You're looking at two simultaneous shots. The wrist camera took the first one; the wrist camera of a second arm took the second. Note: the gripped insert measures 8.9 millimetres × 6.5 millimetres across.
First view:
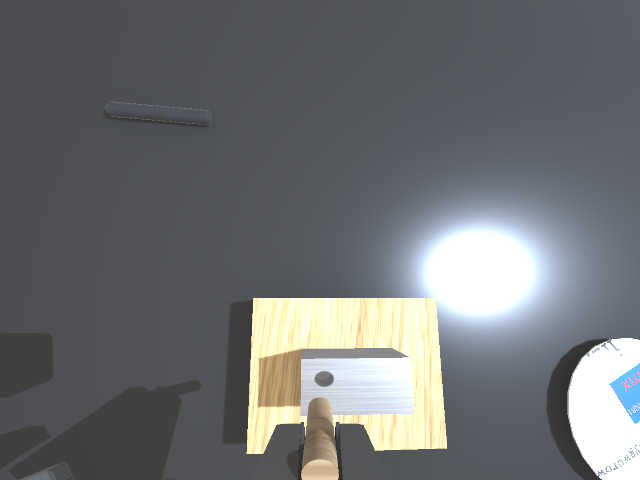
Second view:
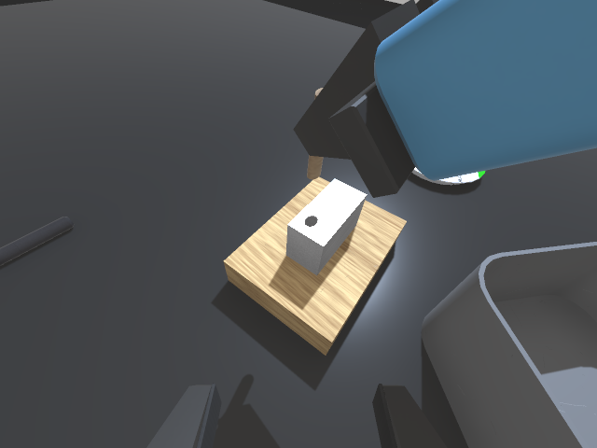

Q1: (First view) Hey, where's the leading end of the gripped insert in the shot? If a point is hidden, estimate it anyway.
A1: x=319, y=406

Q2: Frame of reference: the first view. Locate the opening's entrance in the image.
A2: x=324, y=379

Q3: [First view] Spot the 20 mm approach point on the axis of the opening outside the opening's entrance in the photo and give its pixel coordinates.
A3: x=327, y=390

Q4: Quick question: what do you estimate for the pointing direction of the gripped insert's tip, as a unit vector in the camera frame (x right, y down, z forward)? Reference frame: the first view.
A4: [0.00, 0.18, 0.98]

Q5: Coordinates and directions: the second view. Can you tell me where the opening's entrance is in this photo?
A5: x=311, y=221

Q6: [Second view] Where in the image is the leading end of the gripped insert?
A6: x=313, y=174

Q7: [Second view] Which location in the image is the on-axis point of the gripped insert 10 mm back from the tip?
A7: x=315, y=159

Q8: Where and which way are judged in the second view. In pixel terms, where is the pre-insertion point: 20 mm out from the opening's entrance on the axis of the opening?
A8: x=314, y=199

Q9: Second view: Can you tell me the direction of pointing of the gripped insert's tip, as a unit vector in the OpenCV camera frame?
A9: [-0.05, 0.61, 0.79]

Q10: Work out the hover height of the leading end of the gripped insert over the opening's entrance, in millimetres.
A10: 42 mm

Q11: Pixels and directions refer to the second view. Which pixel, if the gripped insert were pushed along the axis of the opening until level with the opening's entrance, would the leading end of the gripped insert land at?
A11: x=306, y=225

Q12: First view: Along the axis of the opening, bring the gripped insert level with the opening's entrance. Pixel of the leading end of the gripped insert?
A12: x=315, y=378

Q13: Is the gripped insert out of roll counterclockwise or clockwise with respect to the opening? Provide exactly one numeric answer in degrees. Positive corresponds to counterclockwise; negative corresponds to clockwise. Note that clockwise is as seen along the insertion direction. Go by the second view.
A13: 0

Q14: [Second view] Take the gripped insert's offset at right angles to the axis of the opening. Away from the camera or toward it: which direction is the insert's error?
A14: Toward the camera.

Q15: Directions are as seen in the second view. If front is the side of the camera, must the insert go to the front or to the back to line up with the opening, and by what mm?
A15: To the back, 4 mm.

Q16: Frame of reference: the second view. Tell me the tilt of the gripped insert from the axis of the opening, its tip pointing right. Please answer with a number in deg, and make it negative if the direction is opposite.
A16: 0

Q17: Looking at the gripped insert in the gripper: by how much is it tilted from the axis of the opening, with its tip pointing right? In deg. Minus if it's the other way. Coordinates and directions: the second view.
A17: 0

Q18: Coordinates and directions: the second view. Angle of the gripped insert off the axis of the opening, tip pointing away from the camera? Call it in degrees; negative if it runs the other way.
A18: 4
